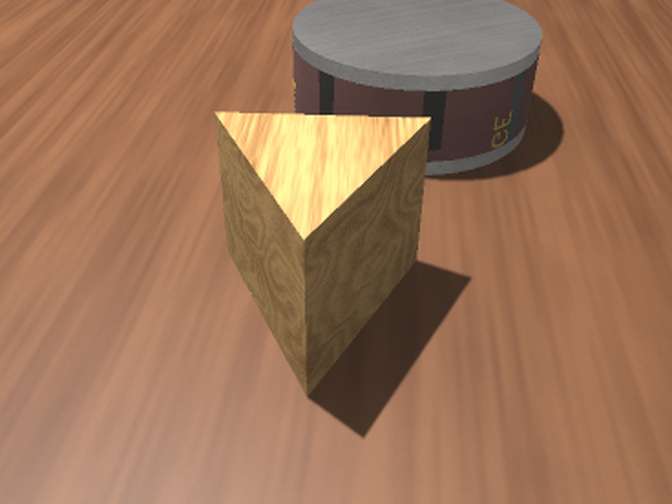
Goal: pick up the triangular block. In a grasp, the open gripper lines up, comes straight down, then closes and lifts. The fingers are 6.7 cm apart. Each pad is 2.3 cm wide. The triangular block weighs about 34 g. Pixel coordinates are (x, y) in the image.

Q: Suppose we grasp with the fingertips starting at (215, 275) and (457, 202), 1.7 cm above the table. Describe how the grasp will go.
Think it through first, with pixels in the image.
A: Way in: clear.
The fingers overlap it by 2.6 cm from their tips.
Width at the pads: 4.5 cm
Once gripped, the pads press on it head-on.
Weight: about 34 g
Center of mass: (317, 228), 0.7 cm horizontally from the middle of where it's gripped
The pads can hold that.
Answer: It's held firmly, and lifts cleanly.
